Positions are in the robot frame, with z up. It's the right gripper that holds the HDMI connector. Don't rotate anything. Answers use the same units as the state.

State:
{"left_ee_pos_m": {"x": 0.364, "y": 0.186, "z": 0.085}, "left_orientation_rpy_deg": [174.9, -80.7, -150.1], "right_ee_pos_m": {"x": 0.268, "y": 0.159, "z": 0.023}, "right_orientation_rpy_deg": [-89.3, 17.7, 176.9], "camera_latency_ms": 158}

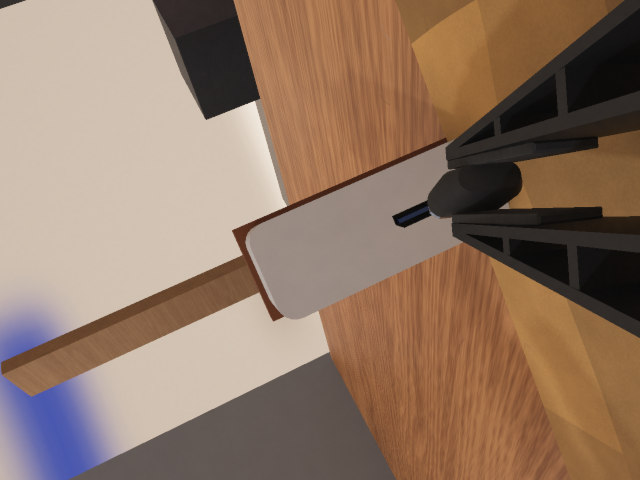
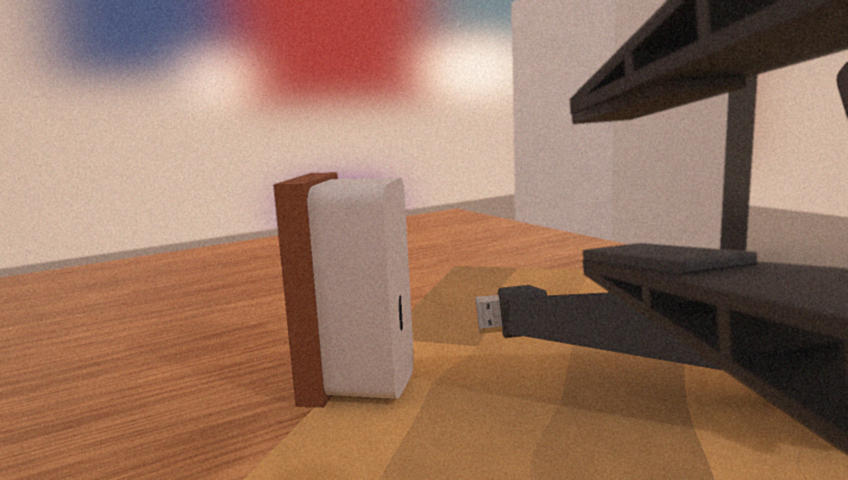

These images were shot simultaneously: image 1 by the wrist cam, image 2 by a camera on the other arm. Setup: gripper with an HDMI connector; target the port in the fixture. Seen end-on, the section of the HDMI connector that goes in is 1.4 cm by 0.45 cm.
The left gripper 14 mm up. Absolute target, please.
{"x": 0.364, "y": 0.186, "z": 0.099}
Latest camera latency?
158 ms
